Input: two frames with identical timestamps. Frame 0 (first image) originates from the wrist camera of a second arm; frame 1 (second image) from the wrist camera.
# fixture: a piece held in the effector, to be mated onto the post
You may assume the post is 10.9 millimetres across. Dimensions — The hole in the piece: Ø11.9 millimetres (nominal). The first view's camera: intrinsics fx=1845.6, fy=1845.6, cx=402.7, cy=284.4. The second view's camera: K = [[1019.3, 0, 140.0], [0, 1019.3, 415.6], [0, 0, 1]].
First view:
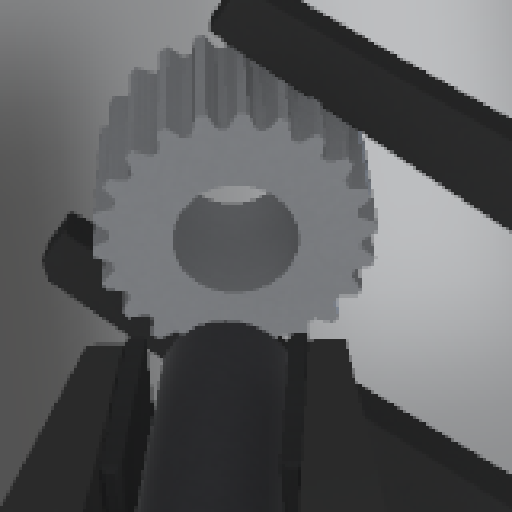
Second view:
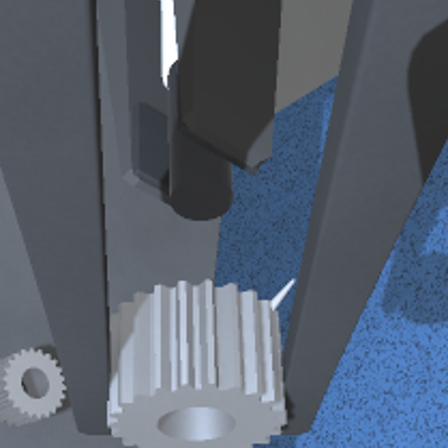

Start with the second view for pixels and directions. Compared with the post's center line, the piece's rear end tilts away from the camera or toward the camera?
Away
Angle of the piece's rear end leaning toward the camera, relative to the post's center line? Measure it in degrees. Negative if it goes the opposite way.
-6
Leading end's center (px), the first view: [235, 239]
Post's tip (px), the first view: [228, 378]
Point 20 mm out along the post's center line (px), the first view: [242, 259]
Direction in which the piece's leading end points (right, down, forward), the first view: [0.10, 0.54, -0.84]
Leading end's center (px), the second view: [194, 326]
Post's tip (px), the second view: [201, 199]
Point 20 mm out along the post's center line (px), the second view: [205, 292]
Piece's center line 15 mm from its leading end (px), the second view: [196, 412]
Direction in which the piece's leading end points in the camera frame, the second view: [0.00, -0.90, 0.43]
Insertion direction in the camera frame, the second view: [0.00, -0.86, 0.51]
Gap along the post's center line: 26.8 mm
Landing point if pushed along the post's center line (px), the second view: [189, 198]
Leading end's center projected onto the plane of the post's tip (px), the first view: [215, 396]
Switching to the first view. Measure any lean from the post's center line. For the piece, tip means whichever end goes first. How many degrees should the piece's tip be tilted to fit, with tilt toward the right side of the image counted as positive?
-5°
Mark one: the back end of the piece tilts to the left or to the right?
left
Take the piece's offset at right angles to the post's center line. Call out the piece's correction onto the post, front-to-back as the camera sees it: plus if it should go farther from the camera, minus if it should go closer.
-1.9 mm
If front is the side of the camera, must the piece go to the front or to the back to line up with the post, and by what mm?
To the front, 1.9 mm.
